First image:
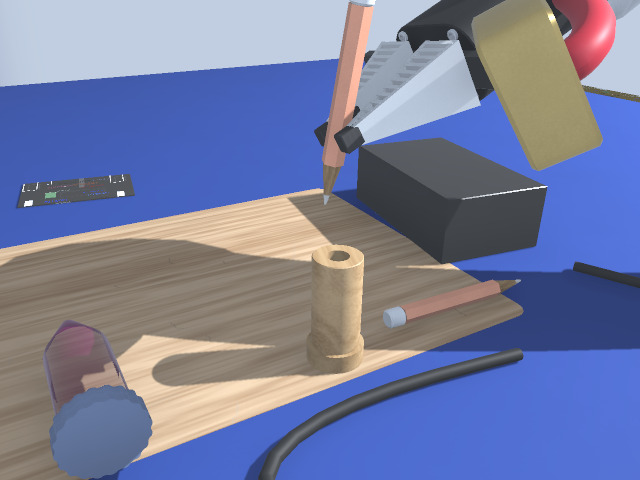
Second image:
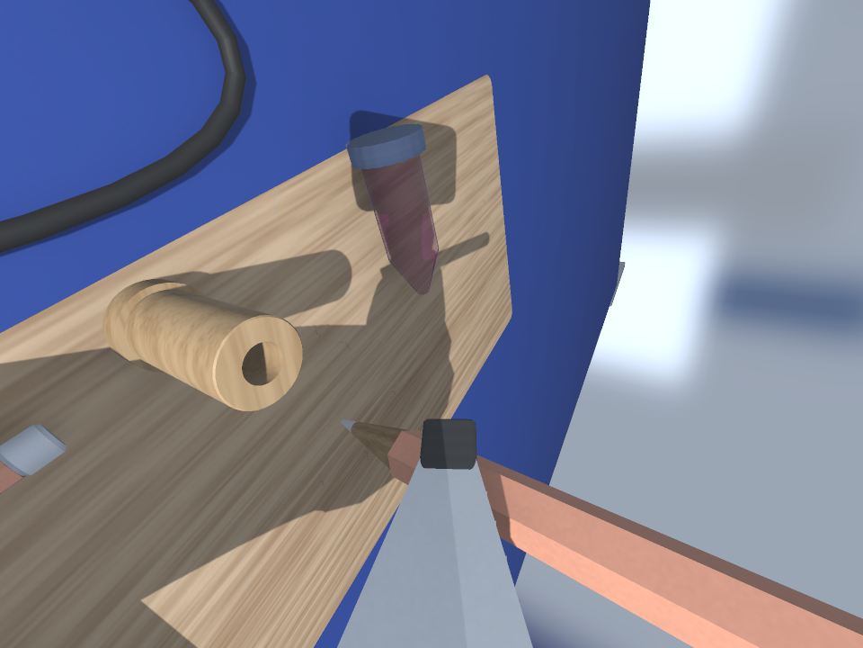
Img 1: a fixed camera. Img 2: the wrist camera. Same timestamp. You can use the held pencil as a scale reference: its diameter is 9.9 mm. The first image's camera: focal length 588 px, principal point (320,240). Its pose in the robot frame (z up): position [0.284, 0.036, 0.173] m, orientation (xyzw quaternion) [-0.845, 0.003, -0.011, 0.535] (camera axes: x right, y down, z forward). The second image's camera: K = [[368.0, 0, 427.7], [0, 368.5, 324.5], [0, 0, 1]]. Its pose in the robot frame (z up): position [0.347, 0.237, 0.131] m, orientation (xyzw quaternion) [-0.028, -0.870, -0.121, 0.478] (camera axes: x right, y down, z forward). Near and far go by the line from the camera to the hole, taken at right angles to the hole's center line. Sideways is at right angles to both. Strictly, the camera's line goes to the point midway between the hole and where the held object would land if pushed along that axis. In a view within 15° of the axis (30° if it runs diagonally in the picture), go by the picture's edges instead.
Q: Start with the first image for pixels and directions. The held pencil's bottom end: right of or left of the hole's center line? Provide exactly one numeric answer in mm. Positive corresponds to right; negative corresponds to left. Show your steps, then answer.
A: Leading end at (325,204), hole at (337,255)
Gap along the axis ≈ 20.4 mm
Pushed straight in, it lands at (324,245)
Its miss has a component of 14.0 px left
Scale that way ≈ 2.21 px/mm
Offset = 14.0 / 2.21 = 6.3 mm
Answer: -6.3
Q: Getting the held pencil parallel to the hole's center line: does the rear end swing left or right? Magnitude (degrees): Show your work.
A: Leading end at (325,204)
50 mm back along its center line: (344,94)
If it were straight, that would be at (327,90)
The difference has a component of 17.6 px right
At about 2.45 px/mm, that's 17.6 / 2.45 = 7.2 mm
Its rear end leans asin(7.2 / 50) = 8° that way, so its leading end points left
Answer: 8 degrees left
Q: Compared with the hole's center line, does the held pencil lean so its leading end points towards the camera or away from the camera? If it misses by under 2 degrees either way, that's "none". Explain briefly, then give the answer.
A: Leading end at (325,204)
50 mm back along its center line: (344,94)
If it were straight, that would be at (327,90)
The difference has a component of 1.7 px towards the camera
At about 0.49 px/mm, that's 1.7 / 0.49 = 3.5 mm
Its rear end leans asin(3.5 / 50) = 4° that way, so its leading end points away from the camera
Answer: Away
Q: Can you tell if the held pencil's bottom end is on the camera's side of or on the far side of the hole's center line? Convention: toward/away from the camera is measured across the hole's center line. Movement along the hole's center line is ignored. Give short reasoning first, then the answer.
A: The first image: leading end at (325,204), hole at (337,255)
The second image: leading end at (342,421), hole at (263,363)
Let g be the gap along the axis, d the offset away from the first image's camera, and s the offset to the right in the first image
s ≈ -6.3 mm
In the first image it looks 22.8 mm out along the axis: 0.89 g + 0.45 d + 0.01 s = 22.8
In the second image it looks 5.6 mm across the axis (down is positive): 0.86 d + 0.51 s = 5.6
Solving: g = 20.5 mm, d = 10.2 mm
Answer: Far side
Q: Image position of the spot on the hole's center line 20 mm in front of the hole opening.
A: (339,214)
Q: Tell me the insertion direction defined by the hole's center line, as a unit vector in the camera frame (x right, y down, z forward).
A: [-0.02, 0.90, 0.43]
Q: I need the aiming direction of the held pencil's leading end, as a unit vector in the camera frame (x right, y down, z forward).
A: [-0.16, 0.86, 0.49]
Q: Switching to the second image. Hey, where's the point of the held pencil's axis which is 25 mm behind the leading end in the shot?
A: (424,461)
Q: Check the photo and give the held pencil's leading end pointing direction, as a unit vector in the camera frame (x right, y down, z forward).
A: [-0.76, -0.13, 0.64]
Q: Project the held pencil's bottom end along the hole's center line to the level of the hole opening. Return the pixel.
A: (285,396)
